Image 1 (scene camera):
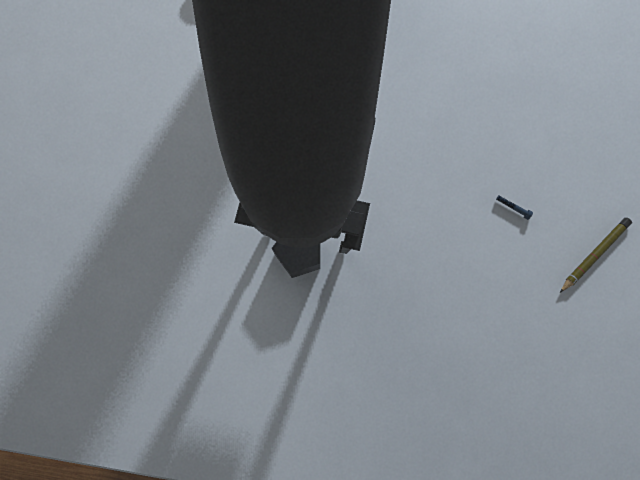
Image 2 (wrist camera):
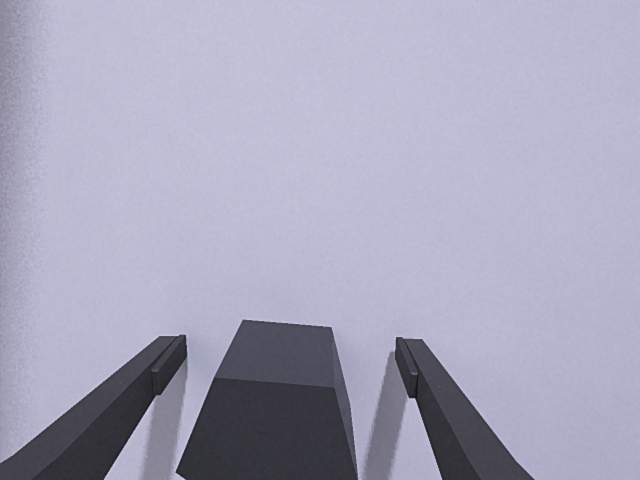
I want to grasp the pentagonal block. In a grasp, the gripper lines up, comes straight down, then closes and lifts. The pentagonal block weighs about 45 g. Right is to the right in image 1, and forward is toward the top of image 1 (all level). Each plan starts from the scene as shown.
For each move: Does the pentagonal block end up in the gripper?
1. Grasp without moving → Yes
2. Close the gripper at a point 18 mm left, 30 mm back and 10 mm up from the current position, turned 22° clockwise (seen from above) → No
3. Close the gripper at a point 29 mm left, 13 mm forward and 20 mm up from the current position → No
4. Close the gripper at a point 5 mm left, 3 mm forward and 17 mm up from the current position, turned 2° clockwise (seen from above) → Yes
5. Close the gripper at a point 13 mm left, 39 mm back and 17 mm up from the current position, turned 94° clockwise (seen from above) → No
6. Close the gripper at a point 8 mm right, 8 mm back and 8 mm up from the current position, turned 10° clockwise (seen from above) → Yes
